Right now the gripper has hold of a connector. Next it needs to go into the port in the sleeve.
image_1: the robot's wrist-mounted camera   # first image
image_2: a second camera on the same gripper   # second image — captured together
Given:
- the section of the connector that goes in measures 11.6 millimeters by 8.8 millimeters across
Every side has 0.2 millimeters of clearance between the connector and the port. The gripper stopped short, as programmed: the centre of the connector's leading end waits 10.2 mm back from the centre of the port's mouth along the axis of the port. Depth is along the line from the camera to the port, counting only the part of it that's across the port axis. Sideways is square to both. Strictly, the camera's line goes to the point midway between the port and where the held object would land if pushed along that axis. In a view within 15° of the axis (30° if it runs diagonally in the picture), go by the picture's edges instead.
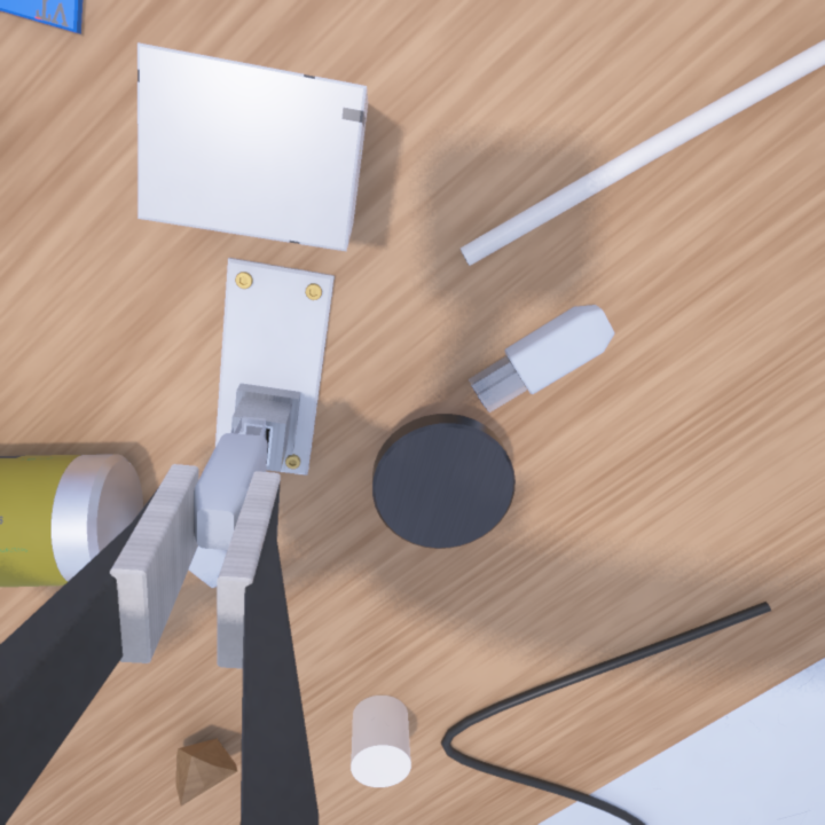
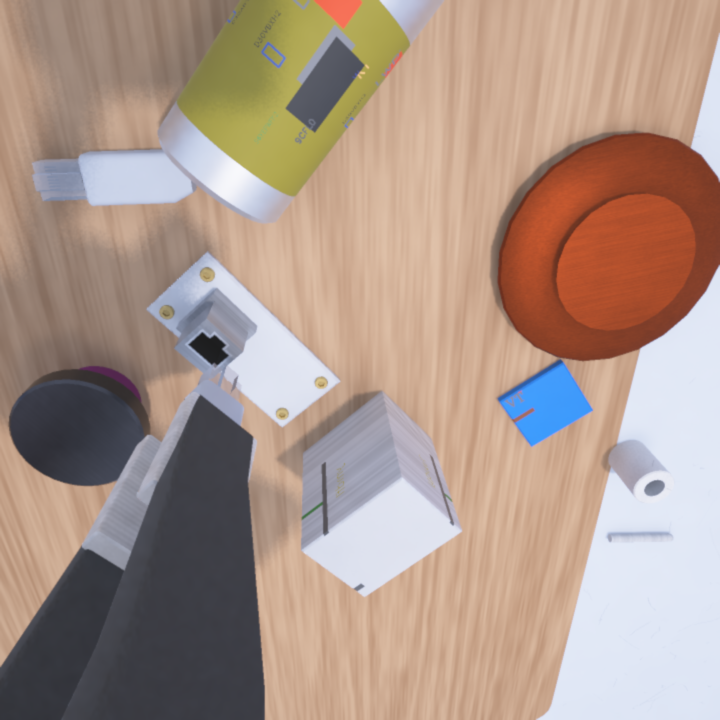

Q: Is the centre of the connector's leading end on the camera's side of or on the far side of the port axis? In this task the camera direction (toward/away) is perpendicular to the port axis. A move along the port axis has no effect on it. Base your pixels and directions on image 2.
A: far side

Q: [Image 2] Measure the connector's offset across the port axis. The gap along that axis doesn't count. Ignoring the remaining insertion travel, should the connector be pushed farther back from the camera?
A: No.

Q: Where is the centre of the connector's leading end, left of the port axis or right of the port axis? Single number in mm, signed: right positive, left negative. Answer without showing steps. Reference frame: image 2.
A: +7

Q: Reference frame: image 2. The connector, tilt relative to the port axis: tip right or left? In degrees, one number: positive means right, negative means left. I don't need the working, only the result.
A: 0.0

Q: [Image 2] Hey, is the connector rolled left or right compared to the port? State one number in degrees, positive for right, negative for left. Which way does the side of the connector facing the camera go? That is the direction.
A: -2.8

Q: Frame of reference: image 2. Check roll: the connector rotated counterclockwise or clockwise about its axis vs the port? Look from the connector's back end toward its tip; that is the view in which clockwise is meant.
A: counterclockwise
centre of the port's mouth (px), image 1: (256, 444)
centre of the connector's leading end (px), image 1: (253, 435)
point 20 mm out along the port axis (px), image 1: (244, 476)
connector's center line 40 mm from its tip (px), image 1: (222, 511)
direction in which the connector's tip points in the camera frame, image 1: [-0.06, -0.39, 0.92]
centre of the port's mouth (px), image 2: (208, 350)
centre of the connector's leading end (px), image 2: (221, 380)
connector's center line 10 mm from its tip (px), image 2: (216, 395)
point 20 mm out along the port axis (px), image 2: (197, 378)
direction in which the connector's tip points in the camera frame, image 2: [-0.08, -0.45, 0.89]
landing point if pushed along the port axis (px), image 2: (226, 365)
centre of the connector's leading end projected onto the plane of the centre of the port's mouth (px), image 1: (259, 421)
